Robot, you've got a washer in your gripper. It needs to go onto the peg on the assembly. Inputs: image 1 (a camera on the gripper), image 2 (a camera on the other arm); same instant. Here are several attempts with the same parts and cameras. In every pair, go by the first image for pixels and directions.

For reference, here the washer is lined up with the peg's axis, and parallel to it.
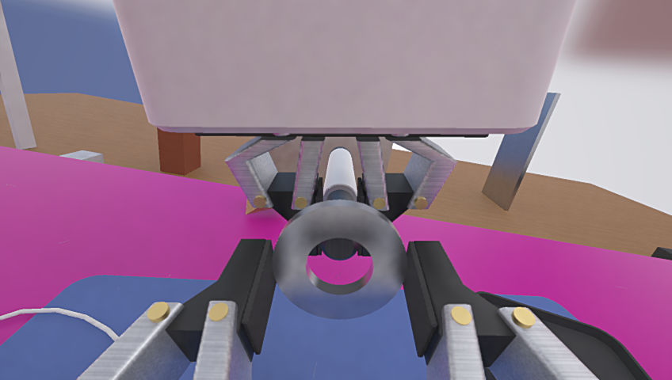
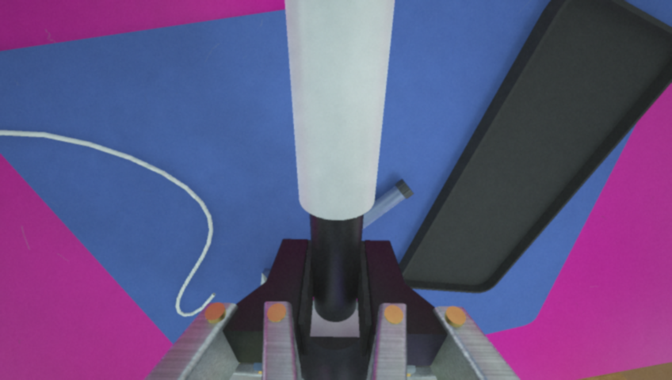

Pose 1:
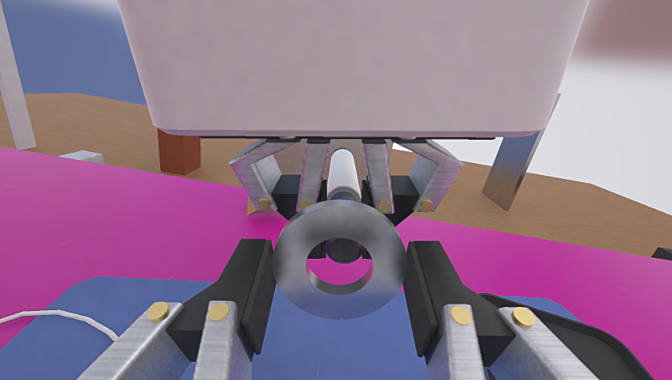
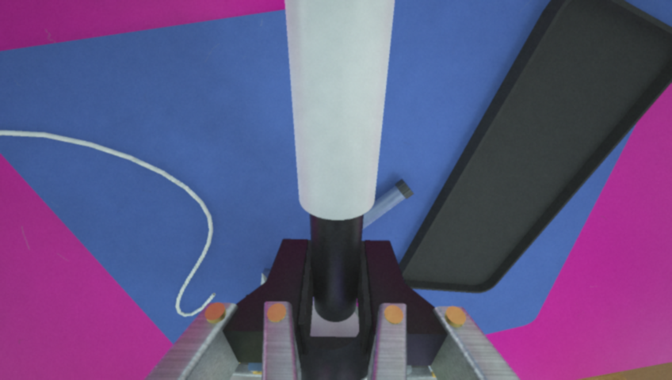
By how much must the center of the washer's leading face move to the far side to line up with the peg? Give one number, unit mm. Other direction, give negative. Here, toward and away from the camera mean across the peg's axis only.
0.7

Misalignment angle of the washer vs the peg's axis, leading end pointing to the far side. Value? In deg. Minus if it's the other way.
0
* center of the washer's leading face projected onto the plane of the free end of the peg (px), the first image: (339, 248)
